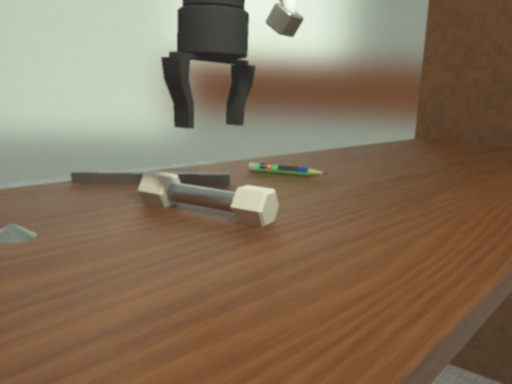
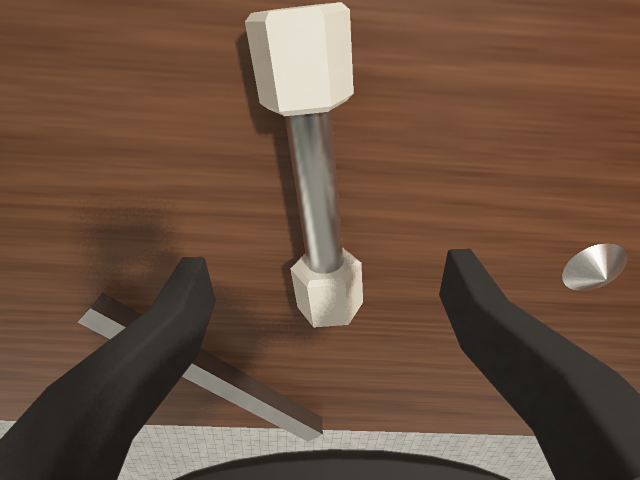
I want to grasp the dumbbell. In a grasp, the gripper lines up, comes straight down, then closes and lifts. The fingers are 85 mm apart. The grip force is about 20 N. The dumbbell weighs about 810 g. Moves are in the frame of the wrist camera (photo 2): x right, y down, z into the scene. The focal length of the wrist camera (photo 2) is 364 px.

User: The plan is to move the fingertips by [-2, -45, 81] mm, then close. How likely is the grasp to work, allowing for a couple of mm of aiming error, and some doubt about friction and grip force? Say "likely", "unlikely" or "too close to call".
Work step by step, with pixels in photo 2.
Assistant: Open fingertips: [248, 188] and [392, 183]
Their height above the table: 15 mm
Way in: clear.
The fingers overlap it by 17 mm from their tips.
Width at the pads: 25 mm
Once gripped, the pads press on it head-on.
Weight: about 810 g
Center of mass: [317, 193], 3 mm horizontally from the middle of where it's gripped
The pads can hold that.
Answer: likely
